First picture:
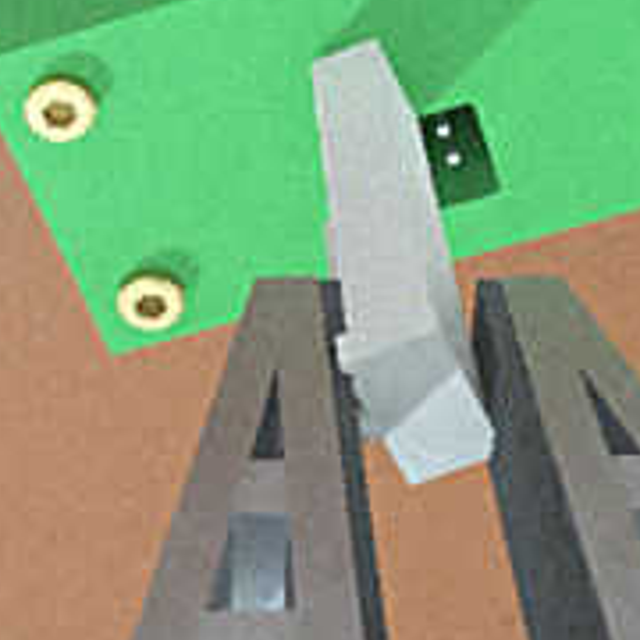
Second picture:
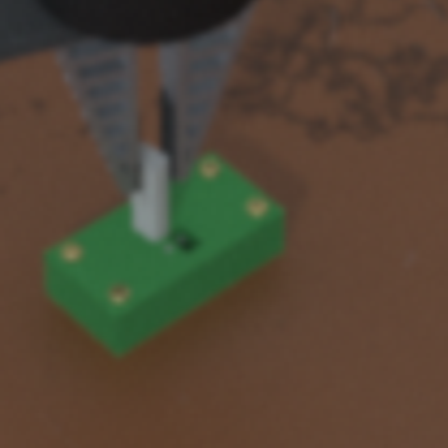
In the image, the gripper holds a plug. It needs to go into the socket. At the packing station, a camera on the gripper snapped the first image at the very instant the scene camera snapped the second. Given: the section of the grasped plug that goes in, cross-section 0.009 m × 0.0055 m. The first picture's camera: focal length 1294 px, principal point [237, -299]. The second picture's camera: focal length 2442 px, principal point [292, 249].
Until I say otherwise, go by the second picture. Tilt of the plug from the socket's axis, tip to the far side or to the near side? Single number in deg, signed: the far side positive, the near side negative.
0

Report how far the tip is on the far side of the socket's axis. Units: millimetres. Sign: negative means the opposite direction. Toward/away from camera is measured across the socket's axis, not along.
3.6

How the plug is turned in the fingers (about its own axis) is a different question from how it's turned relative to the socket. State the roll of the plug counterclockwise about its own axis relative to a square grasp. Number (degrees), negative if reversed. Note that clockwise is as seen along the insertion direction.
26

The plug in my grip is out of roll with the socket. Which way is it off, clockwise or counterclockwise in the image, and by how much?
Counterclockwise, by 7°.

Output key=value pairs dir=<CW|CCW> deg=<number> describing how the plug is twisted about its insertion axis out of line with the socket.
dir=CCW deg=7

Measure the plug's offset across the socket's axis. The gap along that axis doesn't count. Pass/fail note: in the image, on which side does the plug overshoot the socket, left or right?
Left

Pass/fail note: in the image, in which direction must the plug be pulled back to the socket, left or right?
Right

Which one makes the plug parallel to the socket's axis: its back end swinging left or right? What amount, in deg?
0 degrees
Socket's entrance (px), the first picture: [451, 157]
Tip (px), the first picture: [364, 92]
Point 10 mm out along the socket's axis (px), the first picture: [477, 252]
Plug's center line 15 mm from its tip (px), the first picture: [391, 235]
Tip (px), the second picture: [150, 229]
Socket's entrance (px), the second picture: [184, 239]
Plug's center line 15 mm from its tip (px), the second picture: [149, 191]
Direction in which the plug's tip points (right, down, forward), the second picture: [-0.02, 0.69, 0.72]
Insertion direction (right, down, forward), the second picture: [-0.02, 0.69, 0.72]
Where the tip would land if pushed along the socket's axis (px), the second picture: [150, 230]
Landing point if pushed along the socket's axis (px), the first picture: [364, 90]
